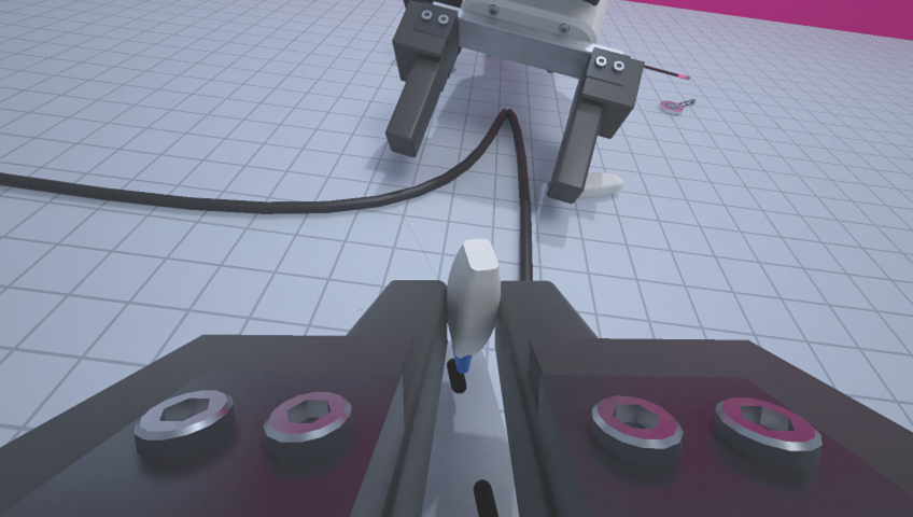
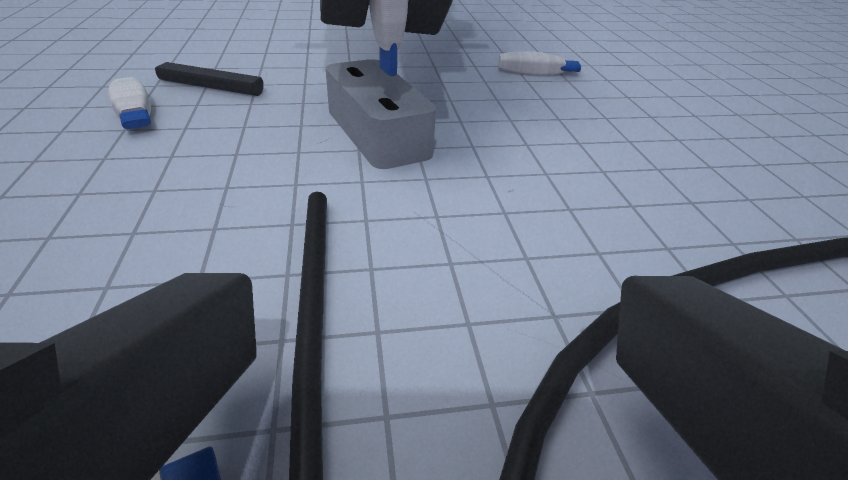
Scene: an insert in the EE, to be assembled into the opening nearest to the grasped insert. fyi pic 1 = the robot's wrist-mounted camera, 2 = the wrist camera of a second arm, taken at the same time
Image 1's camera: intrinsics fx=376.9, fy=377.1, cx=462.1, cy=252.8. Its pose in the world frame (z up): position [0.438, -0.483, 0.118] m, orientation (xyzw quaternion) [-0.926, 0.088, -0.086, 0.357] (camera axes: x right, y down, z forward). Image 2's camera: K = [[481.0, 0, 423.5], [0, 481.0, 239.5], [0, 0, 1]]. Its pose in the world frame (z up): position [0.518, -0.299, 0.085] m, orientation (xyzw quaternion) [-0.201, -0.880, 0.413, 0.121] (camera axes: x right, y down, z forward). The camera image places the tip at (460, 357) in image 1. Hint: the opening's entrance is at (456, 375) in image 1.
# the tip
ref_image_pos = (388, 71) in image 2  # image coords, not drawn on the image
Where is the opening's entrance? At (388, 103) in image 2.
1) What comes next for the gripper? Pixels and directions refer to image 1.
It's lined up and straight, so guide it straight in.
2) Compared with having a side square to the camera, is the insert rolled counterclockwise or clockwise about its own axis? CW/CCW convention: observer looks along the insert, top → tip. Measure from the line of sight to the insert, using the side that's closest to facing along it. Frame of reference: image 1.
Counterclockwise
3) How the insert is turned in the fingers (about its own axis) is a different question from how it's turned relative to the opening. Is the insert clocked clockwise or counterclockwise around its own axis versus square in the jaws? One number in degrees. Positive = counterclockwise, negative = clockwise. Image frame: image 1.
14
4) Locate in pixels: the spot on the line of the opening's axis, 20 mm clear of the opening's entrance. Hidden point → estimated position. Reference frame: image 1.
(463, 338)
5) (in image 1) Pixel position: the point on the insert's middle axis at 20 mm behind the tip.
(468, 314)
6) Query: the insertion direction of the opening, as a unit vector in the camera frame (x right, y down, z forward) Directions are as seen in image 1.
[-0.10, 0.68, 0.73]
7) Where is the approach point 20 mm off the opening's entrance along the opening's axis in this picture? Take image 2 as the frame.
(388, 42)
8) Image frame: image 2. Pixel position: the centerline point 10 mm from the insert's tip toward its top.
(388, 38)
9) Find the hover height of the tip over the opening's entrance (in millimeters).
11.0
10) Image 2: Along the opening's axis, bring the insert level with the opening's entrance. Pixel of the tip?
(388, 103)
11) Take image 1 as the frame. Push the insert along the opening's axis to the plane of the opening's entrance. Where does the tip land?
(456, 376)
